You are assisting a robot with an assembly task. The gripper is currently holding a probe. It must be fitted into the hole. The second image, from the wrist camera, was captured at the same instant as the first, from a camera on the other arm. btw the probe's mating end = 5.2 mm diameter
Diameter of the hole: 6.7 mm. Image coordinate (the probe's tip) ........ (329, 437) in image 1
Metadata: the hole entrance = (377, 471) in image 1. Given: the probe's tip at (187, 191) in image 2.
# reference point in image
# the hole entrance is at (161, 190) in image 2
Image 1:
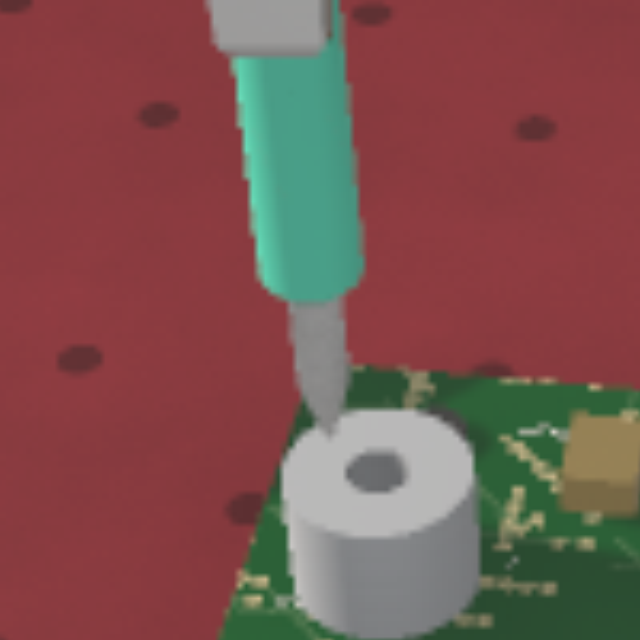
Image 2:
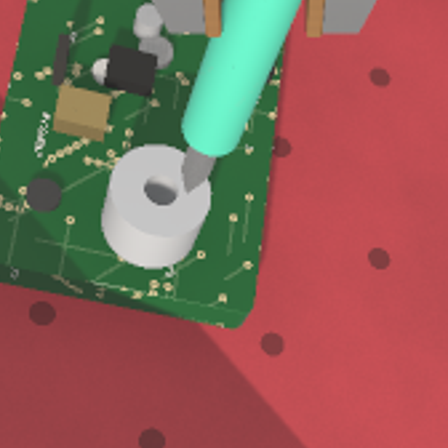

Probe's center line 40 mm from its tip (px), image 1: (295, 113)
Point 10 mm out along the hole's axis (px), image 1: (371, 398)
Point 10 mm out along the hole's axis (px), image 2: (169, 164)
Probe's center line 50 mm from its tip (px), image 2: (253, 22)
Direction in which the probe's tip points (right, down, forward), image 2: [-0.26, 0.29, 0.92]
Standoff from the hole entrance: 7.9 mm
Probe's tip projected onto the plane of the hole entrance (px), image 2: (179, 210)
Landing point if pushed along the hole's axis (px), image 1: (335, 495)
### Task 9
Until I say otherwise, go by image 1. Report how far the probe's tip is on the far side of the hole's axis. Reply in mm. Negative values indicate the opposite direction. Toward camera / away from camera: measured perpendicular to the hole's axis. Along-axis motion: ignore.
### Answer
-3.1
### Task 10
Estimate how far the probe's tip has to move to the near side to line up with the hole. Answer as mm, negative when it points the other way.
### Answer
-3.1
